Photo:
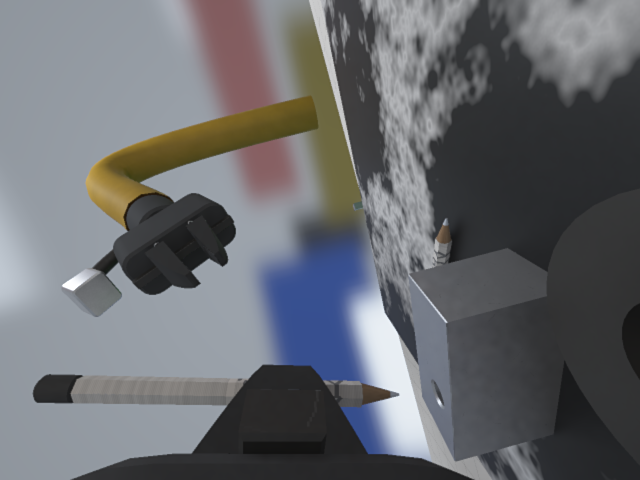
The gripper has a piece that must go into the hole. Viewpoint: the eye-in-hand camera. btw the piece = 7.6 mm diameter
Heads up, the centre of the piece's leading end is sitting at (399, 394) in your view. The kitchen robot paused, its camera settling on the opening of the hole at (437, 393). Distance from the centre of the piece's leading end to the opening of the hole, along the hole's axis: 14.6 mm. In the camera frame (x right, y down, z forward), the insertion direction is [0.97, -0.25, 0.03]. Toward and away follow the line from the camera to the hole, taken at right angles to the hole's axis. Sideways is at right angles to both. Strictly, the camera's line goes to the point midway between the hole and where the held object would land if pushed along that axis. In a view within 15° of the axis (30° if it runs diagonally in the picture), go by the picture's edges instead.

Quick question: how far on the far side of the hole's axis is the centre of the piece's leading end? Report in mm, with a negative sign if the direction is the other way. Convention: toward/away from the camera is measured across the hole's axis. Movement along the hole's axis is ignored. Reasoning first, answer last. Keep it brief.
Leading end at (399, 394), hole at (437, 393)
Gap along the axis ≈ 14.6 mm
Pushed straight in, it lands at (442, 382)
Its miss has a component of 8.8 px to the near side
Scale that way ≈ 0.75 px/mm
Offset = 8.8 / 0.75 = 11.7 mm
Final answer: -11.7
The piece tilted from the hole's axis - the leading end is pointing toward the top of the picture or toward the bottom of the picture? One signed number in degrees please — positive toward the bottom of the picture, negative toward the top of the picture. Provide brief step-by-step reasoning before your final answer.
Leading end at (399, 394)
50 mm back along its center line: (241, 391)
If it were straight, that would be at (247, 435)
The difference has a component of 42.4 px toward the top of the picture
At about 3.59 px/mm, that's 42.4 / 3.59 = 11.8 mm
Its tail end leans asin(11.8 / 50) = 14° that way, so its leading end points toward the bottom of the picture
Final answer: 14
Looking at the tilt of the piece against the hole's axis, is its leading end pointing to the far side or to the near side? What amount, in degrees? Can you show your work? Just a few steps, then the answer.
If it were straight, the piece would be seen about 82° from end-on
It's seen about 71° from end-on
Its tail end leans 82 - 71 = 11° to the near side, so its leading end points to the far side
Final answer: far side, 11°
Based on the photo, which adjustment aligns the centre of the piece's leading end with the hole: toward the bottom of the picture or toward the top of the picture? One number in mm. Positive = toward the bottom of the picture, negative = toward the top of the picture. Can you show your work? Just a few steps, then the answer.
Leading end at (399, 394), hole at (437, 393)
Gap along the axis ≈ 14.6 mm
Pushed straight in, it lands at (442, 382)
Its miss has a component of 9.5 px toward the top of the picture
Scale that way ≈ 3.43 px/mm
Offset = 9.5 / 3.43 = 2.8 mm
Final answer: 2.8
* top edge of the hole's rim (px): (432, 381)
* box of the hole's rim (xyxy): [432, 381, 443, 406]
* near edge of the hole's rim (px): (440, 393)
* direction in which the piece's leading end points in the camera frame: [0.99, 0.06, 0.08]
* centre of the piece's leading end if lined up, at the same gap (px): (397, 404)
